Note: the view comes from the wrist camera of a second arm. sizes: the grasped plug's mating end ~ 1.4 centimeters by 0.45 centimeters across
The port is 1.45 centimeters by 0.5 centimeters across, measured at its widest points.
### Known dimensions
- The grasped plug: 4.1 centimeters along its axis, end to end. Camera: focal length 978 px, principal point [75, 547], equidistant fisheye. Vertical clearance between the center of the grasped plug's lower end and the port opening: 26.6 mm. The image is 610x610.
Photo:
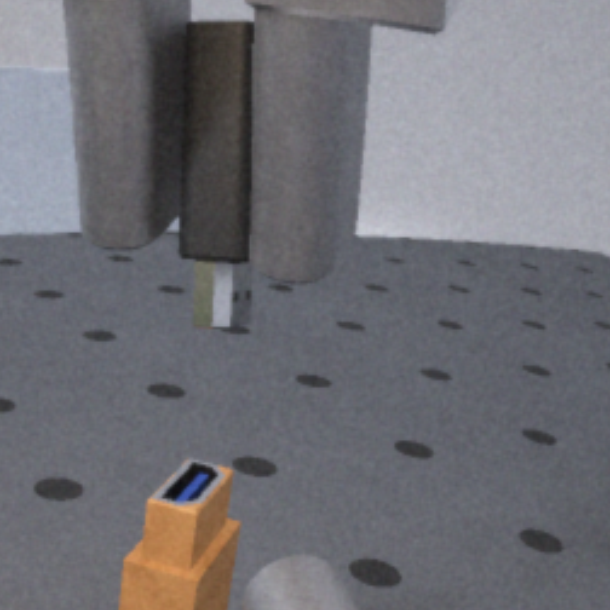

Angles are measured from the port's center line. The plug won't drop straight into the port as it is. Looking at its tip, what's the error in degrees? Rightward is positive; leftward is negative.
+4°
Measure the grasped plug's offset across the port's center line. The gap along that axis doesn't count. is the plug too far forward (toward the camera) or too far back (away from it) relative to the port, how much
too far forward, 3.8 mm
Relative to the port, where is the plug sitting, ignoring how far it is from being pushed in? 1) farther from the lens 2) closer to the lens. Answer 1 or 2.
2
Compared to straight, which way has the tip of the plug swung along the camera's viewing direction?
Toward the camera
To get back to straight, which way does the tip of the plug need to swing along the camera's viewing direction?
Away from the camera
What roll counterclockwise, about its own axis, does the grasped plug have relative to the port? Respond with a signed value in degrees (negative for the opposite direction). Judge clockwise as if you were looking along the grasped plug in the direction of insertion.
0
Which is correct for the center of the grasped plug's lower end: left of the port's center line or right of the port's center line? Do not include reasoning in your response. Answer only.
right
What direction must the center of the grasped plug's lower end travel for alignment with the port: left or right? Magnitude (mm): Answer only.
1.8 mm left
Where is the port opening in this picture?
[192, 483]
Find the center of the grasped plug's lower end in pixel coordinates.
[224, 325]
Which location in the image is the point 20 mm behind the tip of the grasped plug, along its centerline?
[231, 180]
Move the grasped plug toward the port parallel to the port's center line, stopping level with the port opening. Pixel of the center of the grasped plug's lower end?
[203, 496]
